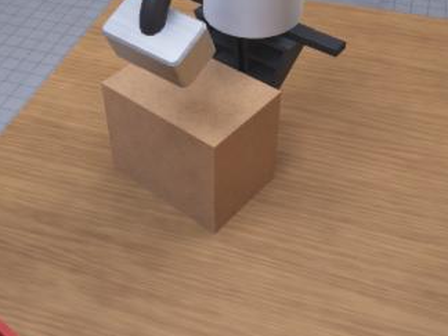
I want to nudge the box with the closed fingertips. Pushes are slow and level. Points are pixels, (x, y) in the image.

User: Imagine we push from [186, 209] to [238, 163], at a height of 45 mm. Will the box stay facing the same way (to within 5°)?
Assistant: No
